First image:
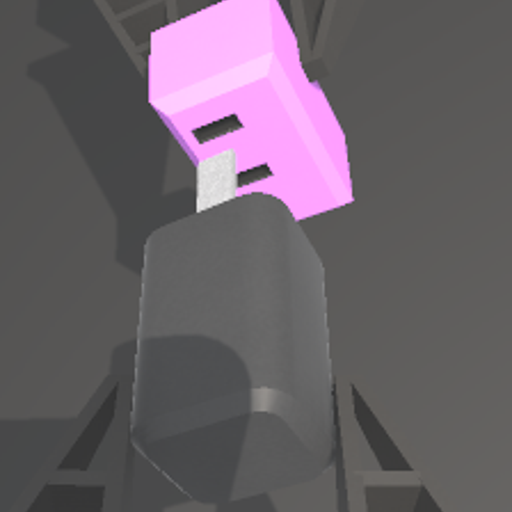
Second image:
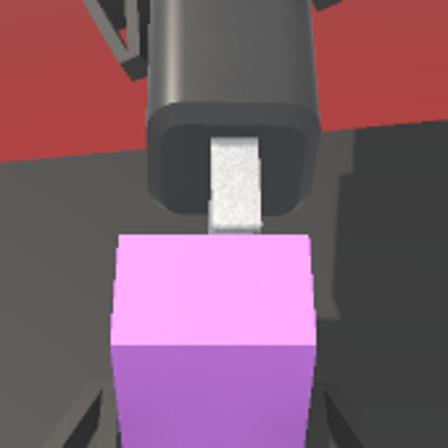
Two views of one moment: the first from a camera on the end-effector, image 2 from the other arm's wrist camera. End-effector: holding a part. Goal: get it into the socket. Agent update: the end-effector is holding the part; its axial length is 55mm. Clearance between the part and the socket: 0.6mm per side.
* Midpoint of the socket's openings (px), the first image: (233, 153)
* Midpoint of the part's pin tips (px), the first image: (235, 184)
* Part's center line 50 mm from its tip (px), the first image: (235, 428)
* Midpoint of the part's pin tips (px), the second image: (234, 261)
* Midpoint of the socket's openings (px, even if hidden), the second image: (236, 305)
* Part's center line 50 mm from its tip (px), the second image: (227, 7)
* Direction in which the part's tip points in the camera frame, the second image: [0.01, 0.86, -0.50]
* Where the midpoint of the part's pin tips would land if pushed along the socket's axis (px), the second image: (234, 303)
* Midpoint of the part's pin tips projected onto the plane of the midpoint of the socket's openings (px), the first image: (233, 151)
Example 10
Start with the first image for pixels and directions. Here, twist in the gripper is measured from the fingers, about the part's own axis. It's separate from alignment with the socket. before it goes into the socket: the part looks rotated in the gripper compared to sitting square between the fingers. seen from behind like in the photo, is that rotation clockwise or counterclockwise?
counterclockwise
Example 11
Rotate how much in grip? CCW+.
-27°
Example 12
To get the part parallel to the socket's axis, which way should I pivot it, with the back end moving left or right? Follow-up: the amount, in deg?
Right, 2°
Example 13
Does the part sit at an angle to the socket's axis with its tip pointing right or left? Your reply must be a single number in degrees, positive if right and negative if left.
2
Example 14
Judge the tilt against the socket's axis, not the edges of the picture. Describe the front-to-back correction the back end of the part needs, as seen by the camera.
Leaning away from the camera
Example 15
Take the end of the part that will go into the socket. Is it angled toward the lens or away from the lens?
Away from the lens
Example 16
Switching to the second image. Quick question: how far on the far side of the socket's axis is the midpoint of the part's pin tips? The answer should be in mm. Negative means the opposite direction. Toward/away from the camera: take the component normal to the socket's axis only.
0
